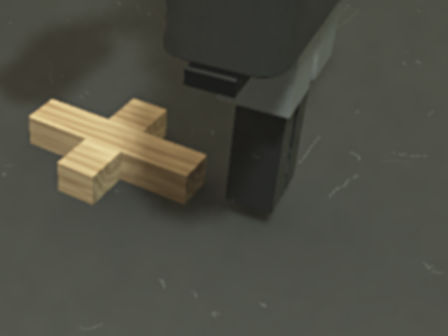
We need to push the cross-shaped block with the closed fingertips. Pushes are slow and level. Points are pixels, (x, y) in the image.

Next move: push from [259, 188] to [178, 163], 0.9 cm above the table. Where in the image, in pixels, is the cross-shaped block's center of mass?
[114, 148]

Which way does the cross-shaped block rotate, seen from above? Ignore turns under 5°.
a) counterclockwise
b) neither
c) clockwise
b
